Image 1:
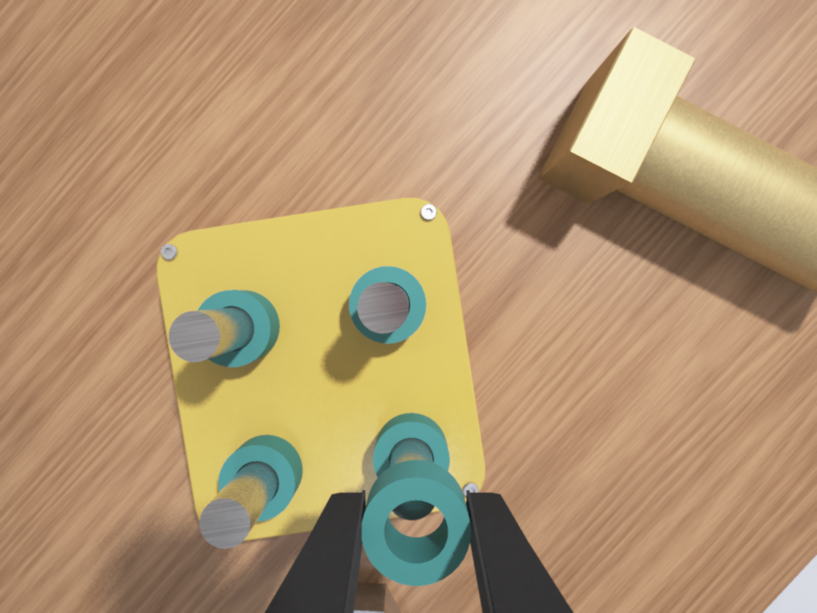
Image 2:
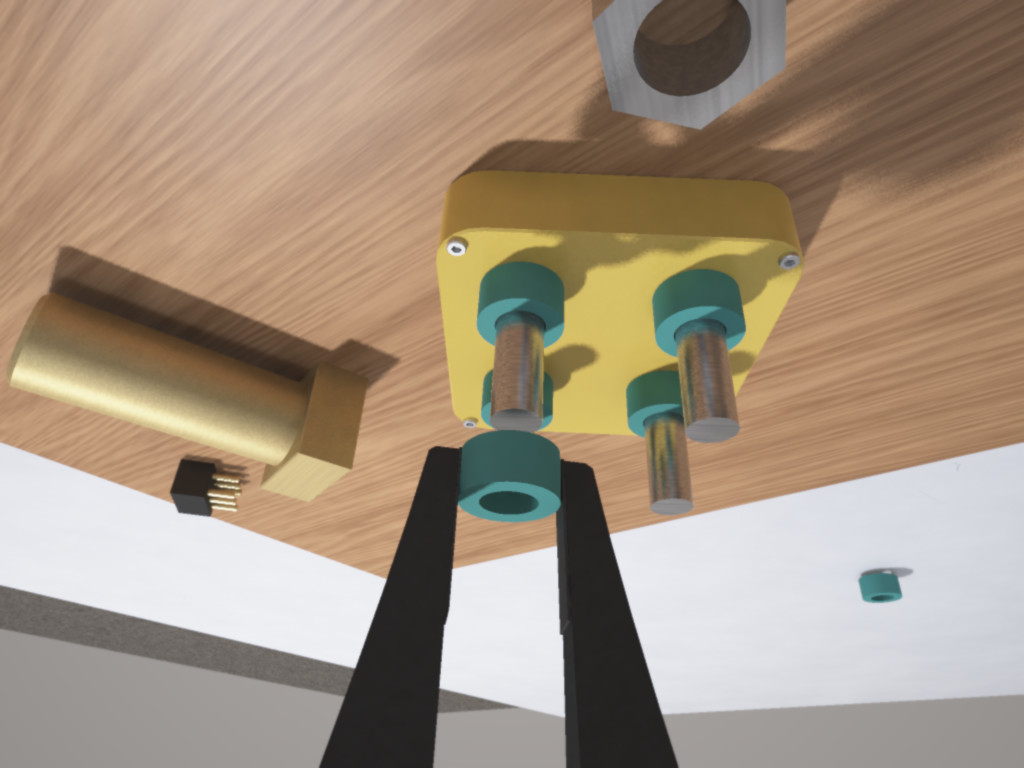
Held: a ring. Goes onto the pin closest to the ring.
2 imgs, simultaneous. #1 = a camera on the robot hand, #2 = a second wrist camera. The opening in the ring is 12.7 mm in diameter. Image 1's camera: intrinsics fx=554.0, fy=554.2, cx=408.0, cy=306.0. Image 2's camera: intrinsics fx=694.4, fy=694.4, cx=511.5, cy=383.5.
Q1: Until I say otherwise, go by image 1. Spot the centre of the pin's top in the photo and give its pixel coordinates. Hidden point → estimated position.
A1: (411, 495)
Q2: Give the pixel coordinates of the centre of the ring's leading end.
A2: (416, 508)
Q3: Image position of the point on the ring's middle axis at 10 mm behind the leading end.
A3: (416, 528)
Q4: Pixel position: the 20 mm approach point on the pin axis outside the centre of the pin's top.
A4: (412, 532)
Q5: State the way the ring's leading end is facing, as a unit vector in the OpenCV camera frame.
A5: [0.01, -0.03, 1.00]
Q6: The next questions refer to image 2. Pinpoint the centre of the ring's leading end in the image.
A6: (510, 453)
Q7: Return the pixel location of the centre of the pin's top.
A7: (515, 422)
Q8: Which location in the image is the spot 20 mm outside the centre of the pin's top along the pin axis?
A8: (512, 505)
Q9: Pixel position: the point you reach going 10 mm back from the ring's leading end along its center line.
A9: (509, 495)
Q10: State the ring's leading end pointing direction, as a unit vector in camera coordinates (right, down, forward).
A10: [0.03, -0.84, 0.54]
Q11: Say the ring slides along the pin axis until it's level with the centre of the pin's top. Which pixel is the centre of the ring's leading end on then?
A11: (512, 421)
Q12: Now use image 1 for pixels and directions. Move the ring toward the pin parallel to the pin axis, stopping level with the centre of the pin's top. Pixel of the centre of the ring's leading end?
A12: (415, 495)
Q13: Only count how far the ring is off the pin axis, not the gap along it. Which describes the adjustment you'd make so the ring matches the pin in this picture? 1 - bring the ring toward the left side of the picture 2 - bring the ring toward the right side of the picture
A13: 1
